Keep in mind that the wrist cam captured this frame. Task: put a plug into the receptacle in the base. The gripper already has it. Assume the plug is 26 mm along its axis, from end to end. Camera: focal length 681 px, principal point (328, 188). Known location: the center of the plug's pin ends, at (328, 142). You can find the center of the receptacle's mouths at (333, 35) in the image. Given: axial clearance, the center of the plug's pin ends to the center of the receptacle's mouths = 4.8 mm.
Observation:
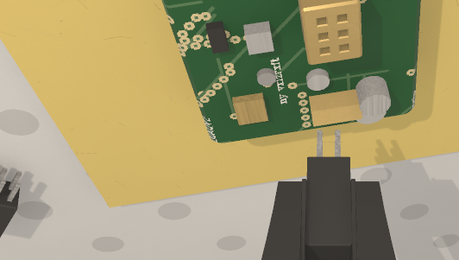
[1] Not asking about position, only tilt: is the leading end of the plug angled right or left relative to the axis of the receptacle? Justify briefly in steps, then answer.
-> Leading end at (328, 142)
20 mm back along its center line: (328, 229)
If it were straight, that would be at (344, 228)
The difference has a component of 15.7 px left
At about 5.44 px/mm, that's 15.7 / 5.44 = 2.9 mm
Its back end leans asin(2.9 / 20) = 8° that way, so its leading end points right
Final answer: Right

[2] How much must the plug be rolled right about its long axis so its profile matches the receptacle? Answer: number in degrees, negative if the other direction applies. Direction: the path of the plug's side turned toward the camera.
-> -4

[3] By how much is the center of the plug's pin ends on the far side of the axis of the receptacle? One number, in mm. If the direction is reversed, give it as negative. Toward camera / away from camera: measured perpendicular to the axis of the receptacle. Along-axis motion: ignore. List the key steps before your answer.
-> Leading end at (328, 142), receptacle at (333, 35)
Gap along the axis ≈ 4.8 mm
Pushed straight in, it lands at (325, 124)
Its miss has a component of 84.6 px away from the camera
Scale that way ≈ 3.57 px/mm
Offset = 84.6 / 3.57 = 23.7 mm
Final answer: 23.7

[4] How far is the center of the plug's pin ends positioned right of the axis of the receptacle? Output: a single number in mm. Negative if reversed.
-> -4.7

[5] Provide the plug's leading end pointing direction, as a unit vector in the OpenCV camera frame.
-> [0.00, -0.83, 0.56]

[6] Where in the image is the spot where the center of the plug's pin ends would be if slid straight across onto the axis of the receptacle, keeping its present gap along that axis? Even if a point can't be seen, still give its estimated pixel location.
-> (337, 55)
